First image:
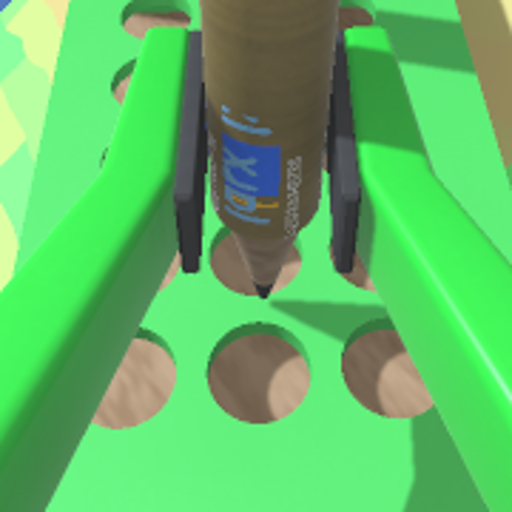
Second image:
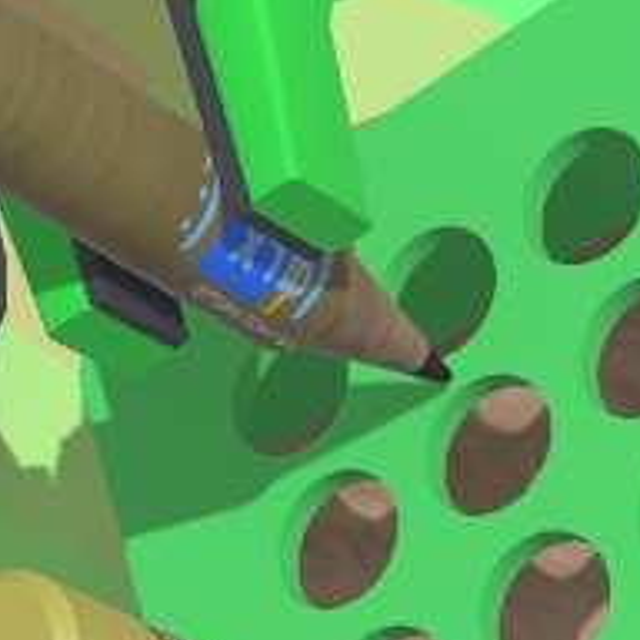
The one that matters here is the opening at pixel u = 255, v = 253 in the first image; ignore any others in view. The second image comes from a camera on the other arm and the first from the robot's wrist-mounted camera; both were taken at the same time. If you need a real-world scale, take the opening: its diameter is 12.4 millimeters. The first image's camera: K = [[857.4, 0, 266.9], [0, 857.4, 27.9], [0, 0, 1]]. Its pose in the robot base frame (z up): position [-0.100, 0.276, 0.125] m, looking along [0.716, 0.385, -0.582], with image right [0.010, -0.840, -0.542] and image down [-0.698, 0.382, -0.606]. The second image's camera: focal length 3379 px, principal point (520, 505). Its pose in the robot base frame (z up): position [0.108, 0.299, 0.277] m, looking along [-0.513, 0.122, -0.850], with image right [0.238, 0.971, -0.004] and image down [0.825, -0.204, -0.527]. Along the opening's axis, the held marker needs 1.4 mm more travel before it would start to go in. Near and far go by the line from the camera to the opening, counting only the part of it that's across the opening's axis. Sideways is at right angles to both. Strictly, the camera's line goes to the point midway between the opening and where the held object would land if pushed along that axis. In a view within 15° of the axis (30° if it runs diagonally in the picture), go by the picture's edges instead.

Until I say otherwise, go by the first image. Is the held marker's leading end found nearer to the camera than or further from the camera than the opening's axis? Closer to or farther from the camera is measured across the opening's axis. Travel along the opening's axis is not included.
Nearer
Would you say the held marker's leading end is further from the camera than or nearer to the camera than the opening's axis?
Nearer
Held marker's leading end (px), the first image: (263, 295)
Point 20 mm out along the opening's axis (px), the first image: (253, 156)
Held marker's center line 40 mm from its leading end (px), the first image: (268, 74)
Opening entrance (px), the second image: (487, 444)
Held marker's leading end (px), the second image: (447, 377)
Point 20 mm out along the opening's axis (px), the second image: (352, 360)
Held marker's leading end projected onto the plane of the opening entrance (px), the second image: (456, 383)
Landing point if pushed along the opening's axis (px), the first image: (263, 301)
